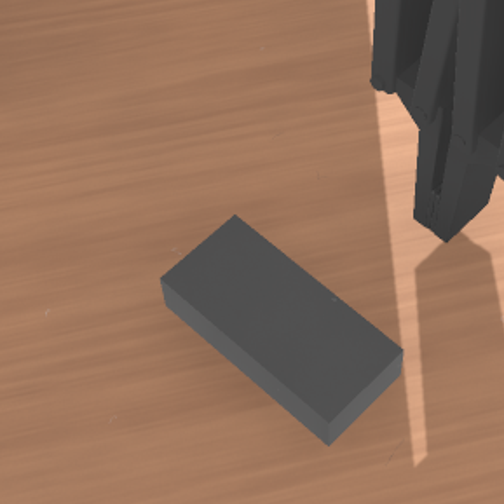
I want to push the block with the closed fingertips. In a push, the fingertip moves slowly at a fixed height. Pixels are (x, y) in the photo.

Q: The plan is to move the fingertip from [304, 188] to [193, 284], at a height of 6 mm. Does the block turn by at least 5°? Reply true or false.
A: true
